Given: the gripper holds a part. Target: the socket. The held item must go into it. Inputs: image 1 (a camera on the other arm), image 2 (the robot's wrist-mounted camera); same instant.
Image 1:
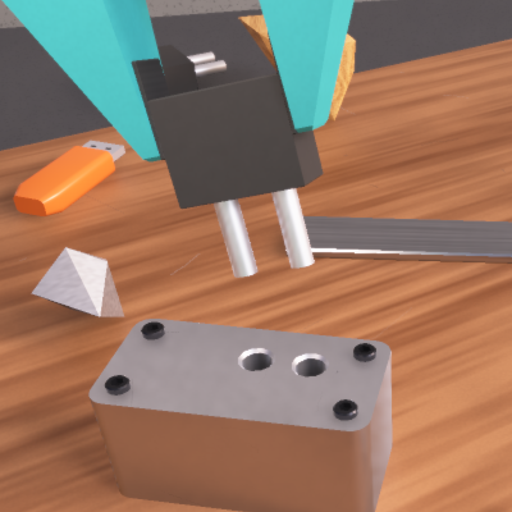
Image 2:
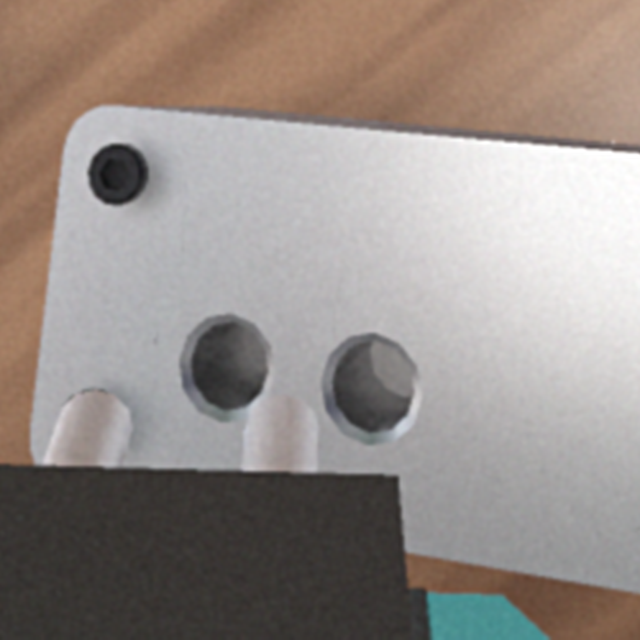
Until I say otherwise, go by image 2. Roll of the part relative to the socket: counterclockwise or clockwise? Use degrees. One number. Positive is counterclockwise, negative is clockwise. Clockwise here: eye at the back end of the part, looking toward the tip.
1
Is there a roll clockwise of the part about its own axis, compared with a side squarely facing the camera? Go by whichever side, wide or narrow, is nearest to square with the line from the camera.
no
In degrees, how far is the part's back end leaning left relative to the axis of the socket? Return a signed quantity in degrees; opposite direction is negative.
-13
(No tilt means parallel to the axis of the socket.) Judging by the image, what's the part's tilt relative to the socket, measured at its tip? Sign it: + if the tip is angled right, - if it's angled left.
-13°
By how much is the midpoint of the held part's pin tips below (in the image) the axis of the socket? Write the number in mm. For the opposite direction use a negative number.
-1.0
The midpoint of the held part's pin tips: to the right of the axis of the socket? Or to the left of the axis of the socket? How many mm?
left, 0.7 mm
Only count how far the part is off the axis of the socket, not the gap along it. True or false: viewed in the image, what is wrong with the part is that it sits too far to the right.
False
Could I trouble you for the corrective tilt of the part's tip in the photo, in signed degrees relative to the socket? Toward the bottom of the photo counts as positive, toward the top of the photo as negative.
+17°
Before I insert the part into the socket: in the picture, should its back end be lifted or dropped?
Lifted
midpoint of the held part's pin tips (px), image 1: [274, 269]
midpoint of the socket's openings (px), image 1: [283, 362]
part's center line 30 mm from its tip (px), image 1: [232, 112]
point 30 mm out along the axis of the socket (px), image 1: [268, 240]
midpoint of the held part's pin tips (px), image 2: [188, 428]
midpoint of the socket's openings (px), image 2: [297, 377]
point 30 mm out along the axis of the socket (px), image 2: [167, 469]
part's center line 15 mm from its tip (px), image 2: [160, 581]
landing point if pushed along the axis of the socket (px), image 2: [288, 363]
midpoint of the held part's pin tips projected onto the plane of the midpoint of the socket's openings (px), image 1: [285, 365]
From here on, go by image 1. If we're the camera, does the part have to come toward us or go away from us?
away from us
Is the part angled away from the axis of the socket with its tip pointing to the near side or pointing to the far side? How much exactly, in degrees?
near side, 20 deg
